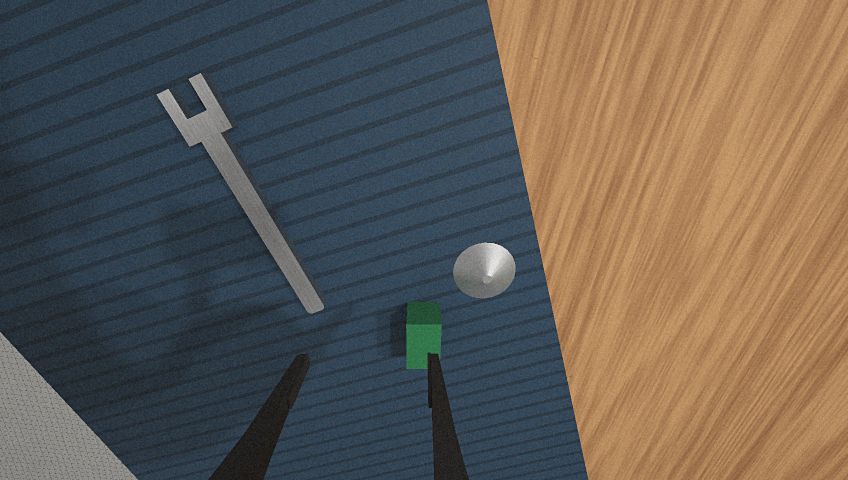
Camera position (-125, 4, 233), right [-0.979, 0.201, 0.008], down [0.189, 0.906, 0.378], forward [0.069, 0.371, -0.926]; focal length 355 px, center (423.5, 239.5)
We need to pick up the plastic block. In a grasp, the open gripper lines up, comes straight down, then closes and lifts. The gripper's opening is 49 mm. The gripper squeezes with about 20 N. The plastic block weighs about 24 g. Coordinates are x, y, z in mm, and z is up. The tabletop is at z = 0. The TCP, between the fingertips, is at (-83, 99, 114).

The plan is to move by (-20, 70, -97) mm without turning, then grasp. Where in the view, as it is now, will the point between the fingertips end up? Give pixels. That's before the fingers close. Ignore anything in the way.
(437, 338)

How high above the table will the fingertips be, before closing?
18 mm

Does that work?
Yes.

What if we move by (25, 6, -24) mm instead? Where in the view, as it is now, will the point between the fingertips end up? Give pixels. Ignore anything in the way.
(328, 342)

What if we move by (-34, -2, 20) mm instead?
(451, 376)

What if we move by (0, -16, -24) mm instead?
(366, 294)

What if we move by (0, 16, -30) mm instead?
(384, 342)

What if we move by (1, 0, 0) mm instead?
(367, 358)

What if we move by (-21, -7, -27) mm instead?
(415, 301)

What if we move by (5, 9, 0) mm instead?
(363, 376)

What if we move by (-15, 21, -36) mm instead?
(415, 337)
